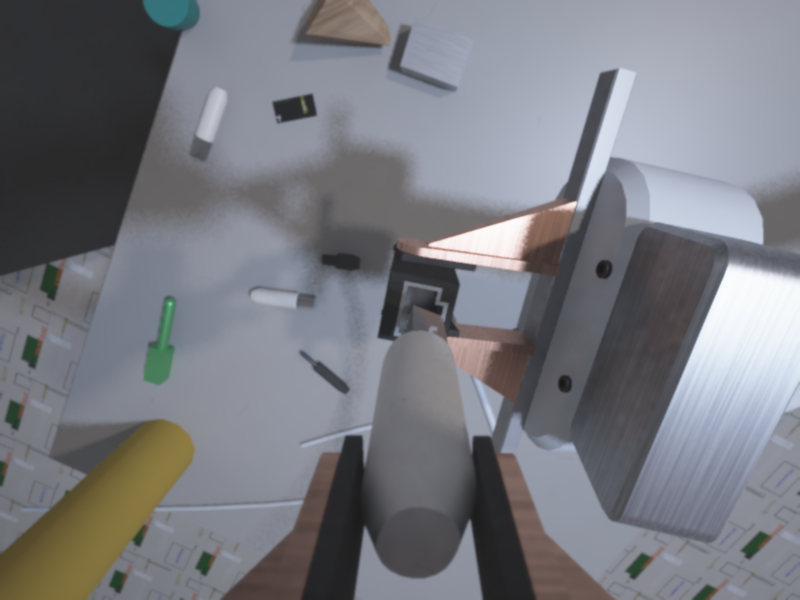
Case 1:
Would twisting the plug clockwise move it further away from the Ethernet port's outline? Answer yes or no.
Yes
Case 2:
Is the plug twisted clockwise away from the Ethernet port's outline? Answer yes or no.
Yes
